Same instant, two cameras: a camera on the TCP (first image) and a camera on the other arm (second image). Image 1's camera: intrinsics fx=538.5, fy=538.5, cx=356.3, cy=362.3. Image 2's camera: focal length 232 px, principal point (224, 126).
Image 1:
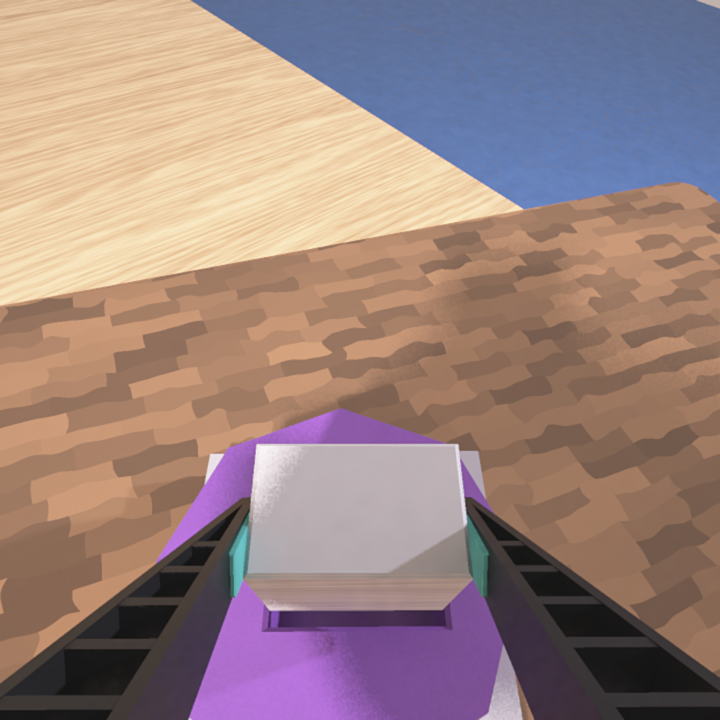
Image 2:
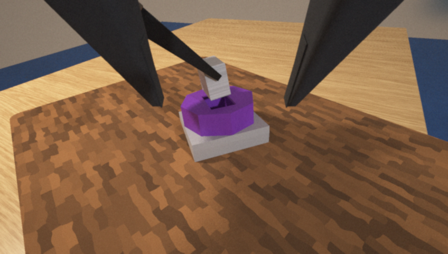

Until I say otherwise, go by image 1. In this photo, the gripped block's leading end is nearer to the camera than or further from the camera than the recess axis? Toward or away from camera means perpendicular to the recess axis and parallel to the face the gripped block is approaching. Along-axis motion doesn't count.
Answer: nearer
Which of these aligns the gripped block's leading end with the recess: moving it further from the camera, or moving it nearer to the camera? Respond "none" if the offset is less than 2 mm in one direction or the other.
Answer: none
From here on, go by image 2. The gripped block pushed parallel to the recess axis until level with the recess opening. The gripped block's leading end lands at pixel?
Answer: (217, 100)
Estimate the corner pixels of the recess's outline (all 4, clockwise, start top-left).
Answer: (202, 96), (223, 92), (235, 104), (211, 109)
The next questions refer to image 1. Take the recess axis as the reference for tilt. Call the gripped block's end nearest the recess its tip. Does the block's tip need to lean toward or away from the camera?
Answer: It needs to lean toward the camera.
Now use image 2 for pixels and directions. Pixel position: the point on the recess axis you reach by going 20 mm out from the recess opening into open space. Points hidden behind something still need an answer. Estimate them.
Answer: (216, 84)
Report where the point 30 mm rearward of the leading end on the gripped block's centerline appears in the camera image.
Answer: (210, 68)
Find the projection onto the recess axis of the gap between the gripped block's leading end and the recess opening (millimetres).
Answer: 11 mm
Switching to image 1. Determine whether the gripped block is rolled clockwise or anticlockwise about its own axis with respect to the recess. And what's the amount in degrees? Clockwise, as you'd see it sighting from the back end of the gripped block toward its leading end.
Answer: 0°
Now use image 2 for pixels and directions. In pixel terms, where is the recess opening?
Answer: (217, 100)
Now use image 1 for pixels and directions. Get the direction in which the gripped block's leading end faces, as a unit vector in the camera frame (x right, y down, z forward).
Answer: [-0.01, 0.53, 0.85]
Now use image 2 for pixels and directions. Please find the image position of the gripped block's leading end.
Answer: (216, 92)
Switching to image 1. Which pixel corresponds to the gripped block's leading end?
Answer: (356, 554)
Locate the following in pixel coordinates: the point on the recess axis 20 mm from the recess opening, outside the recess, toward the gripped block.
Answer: (355, 534)
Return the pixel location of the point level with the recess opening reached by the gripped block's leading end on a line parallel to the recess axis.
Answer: (356, 569)
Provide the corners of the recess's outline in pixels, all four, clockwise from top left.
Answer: (277, 512), (435, 510), (446, 624), (266, 626)
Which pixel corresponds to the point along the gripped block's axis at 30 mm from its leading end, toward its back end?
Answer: (357, 518)
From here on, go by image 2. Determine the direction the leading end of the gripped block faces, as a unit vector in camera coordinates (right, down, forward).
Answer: [0.19, 0.82, 0.54]
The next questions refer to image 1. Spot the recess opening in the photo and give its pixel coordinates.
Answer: (356, 564)
